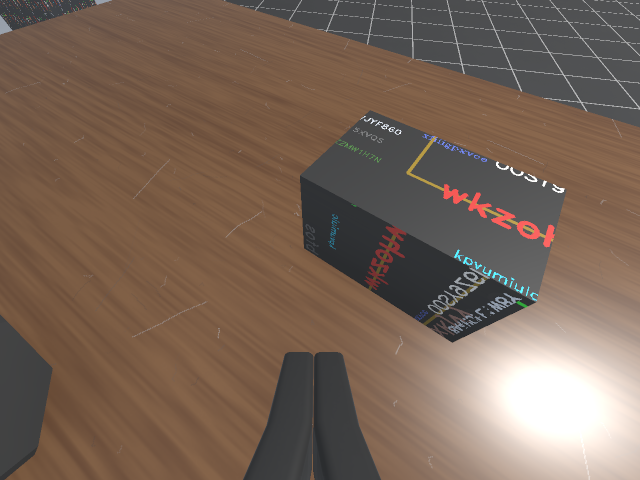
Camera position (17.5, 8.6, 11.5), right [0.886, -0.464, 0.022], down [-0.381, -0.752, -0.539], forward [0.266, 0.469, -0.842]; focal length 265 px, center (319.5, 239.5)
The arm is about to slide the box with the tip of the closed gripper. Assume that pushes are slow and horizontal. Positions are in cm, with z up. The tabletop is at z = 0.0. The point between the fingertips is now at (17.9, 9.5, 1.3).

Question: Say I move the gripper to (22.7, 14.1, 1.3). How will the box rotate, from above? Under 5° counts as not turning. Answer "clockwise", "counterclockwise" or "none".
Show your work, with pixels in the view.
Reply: The push goes from (313, 377) to (358, 226).
In the view, it goes mostly up.
The center of mass is at (410, 224). Projected to the push's height, it's at (402, 239).
The push's line passes left of the center of mass.
Pushing up, left of the center of mass, turns it clockwise.
Answer: clockwise
